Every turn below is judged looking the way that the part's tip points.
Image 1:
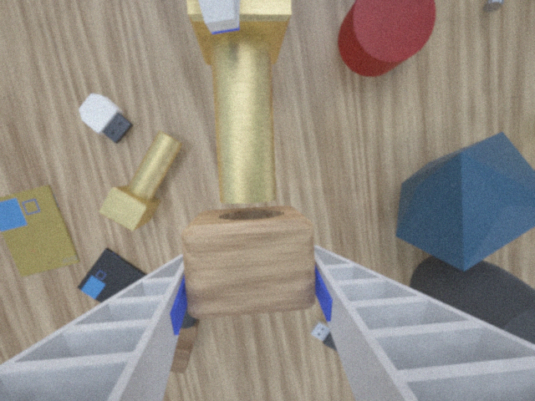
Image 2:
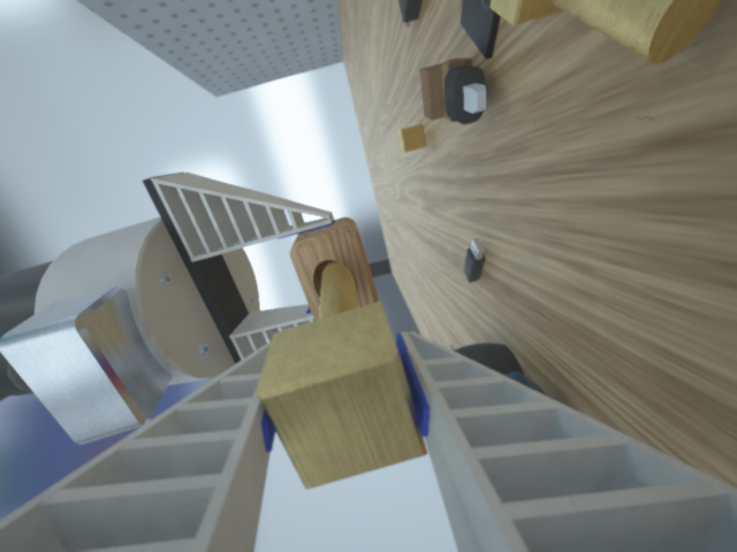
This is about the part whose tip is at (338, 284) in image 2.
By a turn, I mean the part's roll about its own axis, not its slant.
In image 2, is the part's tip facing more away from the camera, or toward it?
Away
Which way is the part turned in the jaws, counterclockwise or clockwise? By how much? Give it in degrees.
14° counterclockwise
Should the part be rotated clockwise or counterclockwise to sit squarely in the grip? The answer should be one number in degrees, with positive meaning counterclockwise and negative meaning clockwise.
-14
